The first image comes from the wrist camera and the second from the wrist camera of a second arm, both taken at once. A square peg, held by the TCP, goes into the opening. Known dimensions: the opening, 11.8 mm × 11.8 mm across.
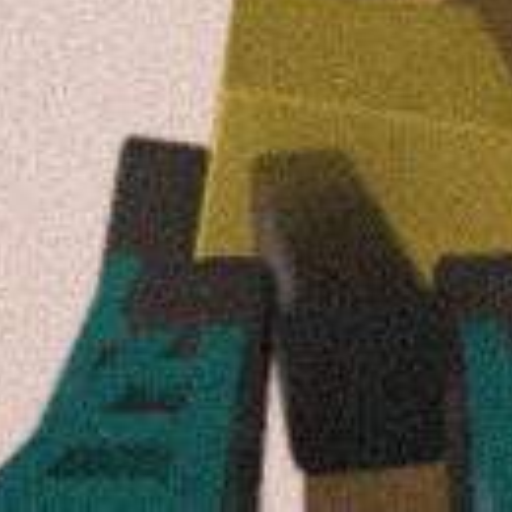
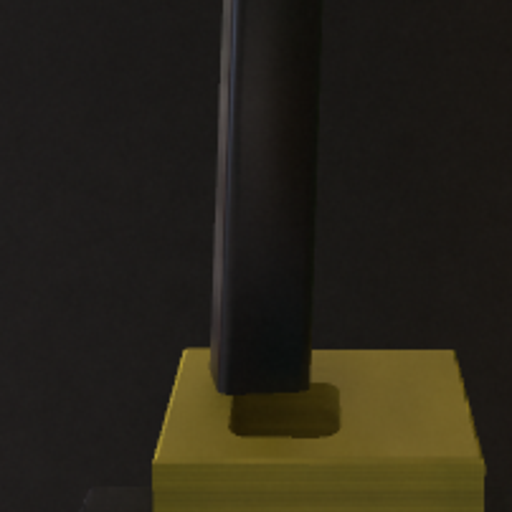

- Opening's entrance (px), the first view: (327, 258)
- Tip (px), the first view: (303, 206)
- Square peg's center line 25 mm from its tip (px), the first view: (322, 258)
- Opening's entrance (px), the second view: (285, 408)
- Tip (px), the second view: (258, 377)
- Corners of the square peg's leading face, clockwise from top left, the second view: (207, 363), (295, 360), (313, 391), (218, 395)
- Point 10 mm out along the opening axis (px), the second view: (286, 319)
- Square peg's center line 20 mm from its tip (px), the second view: (265, 198)
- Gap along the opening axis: 1.0 mm
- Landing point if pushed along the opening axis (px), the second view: (258, 386)
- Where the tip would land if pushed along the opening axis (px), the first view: (302, 203)
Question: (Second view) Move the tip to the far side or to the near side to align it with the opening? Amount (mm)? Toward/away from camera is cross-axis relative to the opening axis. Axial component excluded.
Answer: 5.0 mm to the near side
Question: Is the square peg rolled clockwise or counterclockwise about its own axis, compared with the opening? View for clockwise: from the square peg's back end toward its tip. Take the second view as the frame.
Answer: Counterclockwise
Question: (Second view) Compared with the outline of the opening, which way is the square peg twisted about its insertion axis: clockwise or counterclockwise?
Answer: It's twisted counterclockwise.
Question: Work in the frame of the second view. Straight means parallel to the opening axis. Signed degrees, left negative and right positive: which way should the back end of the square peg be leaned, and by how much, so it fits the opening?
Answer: -2°
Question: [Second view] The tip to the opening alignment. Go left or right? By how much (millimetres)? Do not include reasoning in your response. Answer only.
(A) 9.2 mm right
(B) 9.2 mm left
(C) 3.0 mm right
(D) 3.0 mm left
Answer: C
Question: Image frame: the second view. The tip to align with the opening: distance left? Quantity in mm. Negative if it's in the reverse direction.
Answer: -3.0
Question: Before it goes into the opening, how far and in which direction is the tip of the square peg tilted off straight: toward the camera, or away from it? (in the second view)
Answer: 8° toward the camera
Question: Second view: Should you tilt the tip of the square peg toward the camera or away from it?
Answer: away
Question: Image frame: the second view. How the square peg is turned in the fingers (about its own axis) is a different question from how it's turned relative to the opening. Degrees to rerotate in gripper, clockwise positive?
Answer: +3°
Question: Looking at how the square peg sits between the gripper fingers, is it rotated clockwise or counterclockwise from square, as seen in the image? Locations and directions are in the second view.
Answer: Counterclockwise
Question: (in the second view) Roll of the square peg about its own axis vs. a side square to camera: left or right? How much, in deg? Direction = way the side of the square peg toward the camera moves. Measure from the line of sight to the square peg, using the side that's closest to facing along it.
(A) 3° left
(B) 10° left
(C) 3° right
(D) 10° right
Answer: D
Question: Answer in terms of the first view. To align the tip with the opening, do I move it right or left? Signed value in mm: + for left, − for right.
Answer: -2.0
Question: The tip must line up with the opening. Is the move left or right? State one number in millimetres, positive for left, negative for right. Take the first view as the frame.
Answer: -2.0
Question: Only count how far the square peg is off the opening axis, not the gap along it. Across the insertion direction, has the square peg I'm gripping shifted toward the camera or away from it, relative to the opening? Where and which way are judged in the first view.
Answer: It has shifted toward the camera.
